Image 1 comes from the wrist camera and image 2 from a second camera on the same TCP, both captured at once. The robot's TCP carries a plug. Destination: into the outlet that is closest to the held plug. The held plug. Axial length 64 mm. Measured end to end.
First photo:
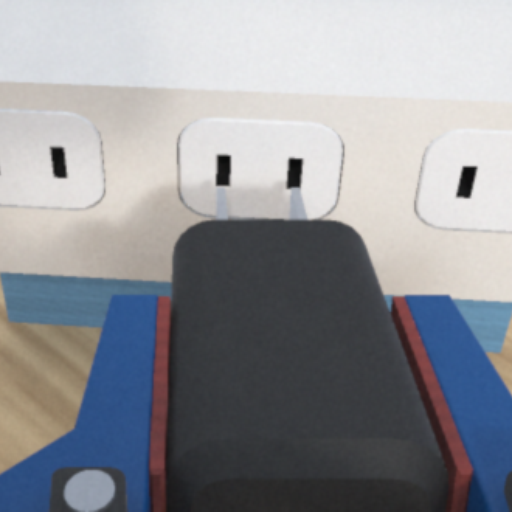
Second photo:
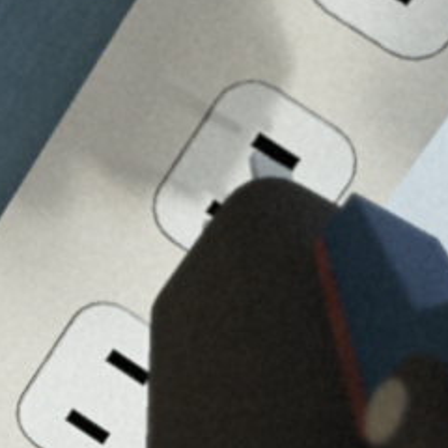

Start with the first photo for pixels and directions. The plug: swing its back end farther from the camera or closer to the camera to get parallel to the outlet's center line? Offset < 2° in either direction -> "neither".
Farther
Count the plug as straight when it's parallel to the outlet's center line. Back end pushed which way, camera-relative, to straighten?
Away from the camera.
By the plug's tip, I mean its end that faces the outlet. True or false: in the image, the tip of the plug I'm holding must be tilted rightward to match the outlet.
True
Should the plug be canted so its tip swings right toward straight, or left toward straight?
Right
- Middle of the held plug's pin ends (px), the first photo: x=257, y=202
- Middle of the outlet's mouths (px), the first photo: x=258, y=172
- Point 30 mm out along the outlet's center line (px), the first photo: x=256, y=305
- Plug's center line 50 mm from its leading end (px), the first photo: x=291, y=423
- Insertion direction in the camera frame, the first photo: [0.08, -0.54, 0.84]
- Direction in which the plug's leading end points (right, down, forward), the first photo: [0.00, -0.34, 0.94]
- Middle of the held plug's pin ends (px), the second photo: x=245, y=197
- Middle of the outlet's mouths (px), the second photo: x=252, y=185
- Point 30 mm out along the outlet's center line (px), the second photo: x=235, y=261
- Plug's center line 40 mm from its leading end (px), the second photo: x=272, y=384
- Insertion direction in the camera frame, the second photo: [0.15, -0.15, 0.98]
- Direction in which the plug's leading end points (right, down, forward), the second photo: [0.00, -0.34, 0.94]
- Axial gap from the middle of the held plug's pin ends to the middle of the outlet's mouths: 7.1 mm
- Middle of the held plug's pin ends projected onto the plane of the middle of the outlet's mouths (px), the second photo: x=249, y=182
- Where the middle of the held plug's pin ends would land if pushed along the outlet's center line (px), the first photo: x=257, y=175
